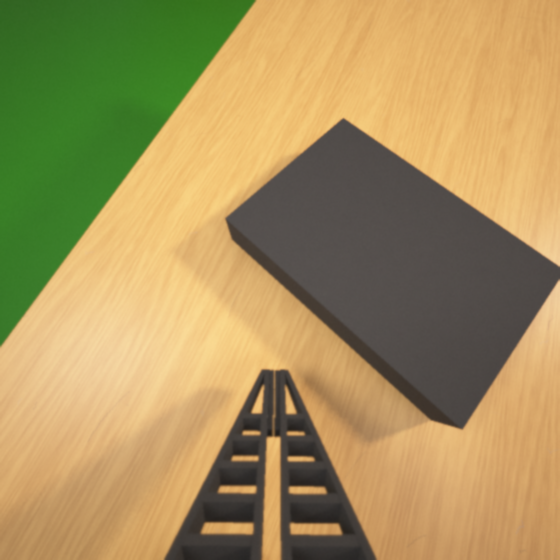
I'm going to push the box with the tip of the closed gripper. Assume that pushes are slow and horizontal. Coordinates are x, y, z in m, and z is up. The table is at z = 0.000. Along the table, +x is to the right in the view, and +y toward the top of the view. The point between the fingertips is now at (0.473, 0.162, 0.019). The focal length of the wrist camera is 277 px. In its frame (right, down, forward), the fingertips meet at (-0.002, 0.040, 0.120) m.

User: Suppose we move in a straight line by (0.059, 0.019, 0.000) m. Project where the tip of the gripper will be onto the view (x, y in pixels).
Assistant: (403, 328)

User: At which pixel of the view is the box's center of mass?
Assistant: (382, 253)

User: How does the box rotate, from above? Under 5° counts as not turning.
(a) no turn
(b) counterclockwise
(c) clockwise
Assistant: b

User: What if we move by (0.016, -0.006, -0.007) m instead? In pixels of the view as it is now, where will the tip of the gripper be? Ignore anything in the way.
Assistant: (310, 388)

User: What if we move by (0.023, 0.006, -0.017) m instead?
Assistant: (320, 361)

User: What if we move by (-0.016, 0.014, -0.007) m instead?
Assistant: (241, 342)

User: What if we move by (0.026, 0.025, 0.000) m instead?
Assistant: (332, 317)
